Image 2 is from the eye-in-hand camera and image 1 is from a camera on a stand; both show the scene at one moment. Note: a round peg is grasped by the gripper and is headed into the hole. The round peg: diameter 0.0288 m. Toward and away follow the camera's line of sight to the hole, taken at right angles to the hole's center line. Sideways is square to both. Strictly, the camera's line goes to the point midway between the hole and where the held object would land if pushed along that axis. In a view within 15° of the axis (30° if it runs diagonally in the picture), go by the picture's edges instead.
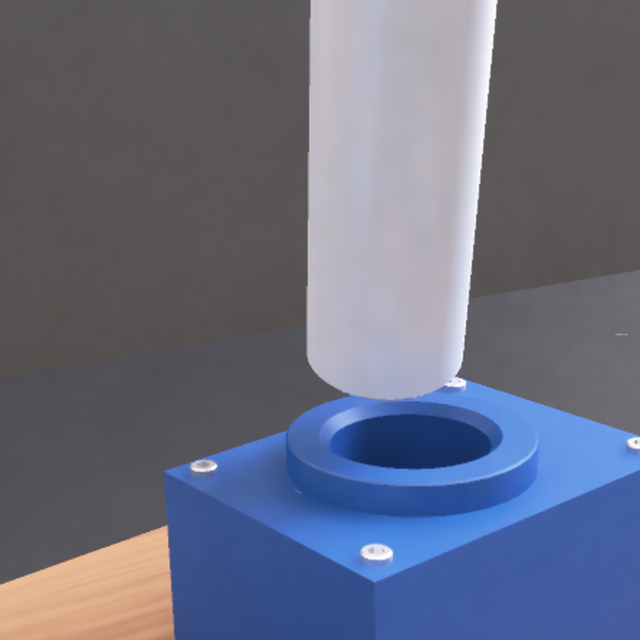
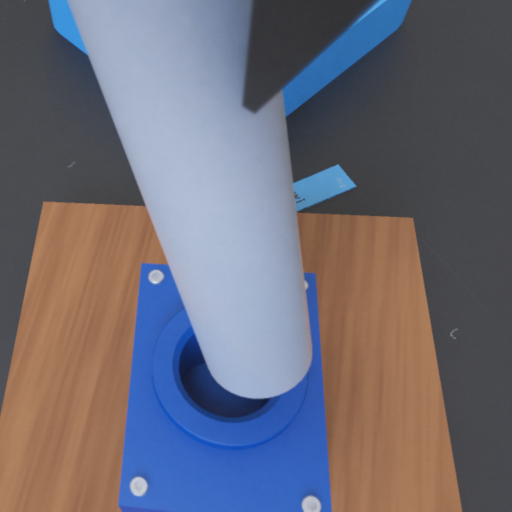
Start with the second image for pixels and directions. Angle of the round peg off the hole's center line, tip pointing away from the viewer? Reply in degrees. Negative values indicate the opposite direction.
-5
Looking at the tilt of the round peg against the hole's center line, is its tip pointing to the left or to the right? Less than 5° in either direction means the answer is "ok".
Right
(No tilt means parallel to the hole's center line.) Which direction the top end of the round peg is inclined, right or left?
It is inclined to the left.
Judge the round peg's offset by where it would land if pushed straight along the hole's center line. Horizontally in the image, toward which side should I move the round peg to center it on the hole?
The left.
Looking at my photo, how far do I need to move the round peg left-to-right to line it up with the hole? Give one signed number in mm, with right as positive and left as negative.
-6.7 mm
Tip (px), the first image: (383, 360)
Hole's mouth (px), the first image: (409, 433)
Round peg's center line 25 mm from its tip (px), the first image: (389, 247)
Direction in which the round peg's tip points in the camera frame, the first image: [0.06, 0.81, 0.58]
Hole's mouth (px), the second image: (228, 366)
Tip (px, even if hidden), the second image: (258, 354)
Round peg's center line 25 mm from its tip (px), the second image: (245, 303)
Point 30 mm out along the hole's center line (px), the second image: (239, 328)
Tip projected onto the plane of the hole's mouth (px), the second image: (252, 368)
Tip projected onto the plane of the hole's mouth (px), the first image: (384, 422)
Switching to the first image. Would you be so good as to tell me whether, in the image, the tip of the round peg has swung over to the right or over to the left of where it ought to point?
It has swung 3° over to the left.
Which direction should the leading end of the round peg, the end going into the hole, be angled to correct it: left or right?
right
